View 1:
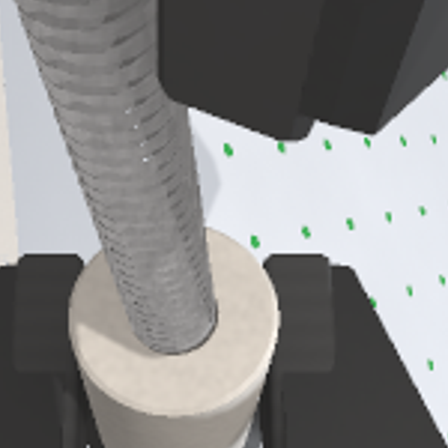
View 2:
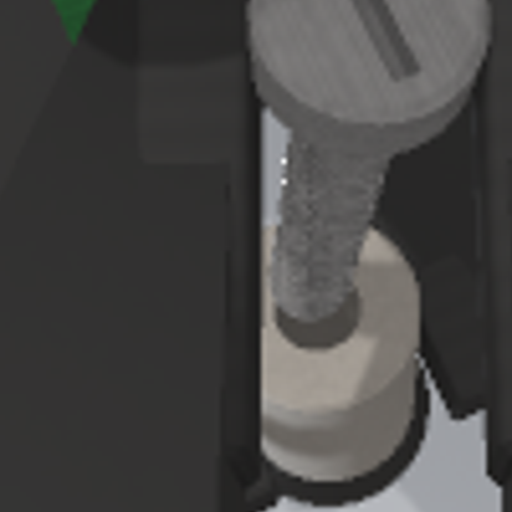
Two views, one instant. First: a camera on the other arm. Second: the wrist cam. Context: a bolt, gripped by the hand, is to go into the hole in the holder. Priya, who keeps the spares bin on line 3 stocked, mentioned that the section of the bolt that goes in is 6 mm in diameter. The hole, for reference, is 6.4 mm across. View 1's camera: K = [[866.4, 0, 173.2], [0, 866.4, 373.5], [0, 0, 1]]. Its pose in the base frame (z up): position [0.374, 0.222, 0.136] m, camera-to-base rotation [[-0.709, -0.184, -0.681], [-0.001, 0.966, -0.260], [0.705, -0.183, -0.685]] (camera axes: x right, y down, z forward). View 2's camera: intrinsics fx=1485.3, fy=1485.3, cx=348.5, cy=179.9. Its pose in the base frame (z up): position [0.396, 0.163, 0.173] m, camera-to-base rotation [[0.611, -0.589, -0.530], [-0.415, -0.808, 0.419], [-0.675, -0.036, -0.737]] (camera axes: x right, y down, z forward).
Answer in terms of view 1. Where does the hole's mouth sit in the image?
x=173, y=313

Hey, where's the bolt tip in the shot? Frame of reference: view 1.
x=173, y=314

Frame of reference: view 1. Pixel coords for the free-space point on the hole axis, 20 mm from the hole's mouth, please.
x=173, y=153

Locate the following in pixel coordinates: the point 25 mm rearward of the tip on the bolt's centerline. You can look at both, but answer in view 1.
x=107, y=53

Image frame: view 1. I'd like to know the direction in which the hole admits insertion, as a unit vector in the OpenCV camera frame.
[0.00, 0.33, 0.94]

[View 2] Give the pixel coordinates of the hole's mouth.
x=317, y=308

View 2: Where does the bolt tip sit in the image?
x=309, y=281

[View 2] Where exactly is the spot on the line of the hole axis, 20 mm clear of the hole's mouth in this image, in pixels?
x=304, y=208

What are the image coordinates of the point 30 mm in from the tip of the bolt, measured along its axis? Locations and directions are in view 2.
x=351, y=99

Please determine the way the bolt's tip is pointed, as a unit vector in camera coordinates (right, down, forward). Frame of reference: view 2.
[-0.10, 0.38, 0.92]

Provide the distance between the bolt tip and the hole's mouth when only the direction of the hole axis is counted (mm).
2.6 mm

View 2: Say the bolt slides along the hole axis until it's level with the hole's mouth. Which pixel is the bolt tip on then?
x=310, y=293

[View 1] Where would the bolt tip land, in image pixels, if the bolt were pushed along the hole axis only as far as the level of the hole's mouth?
x=173, y=329

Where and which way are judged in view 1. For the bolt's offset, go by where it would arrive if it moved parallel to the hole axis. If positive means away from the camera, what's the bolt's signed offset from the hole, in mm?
-1.3 mm

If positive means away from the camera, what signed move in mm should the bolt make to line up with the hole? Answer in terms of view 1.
+1.3 mm

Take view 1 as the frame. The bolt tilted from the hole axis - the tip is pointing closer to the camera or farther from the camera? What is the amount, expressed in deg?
Closer, 3°

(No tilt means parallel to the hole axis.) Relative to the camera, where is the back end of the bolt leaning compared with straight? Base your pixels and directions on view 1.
Away from the camera

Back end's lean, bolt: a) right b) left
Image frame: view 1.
b
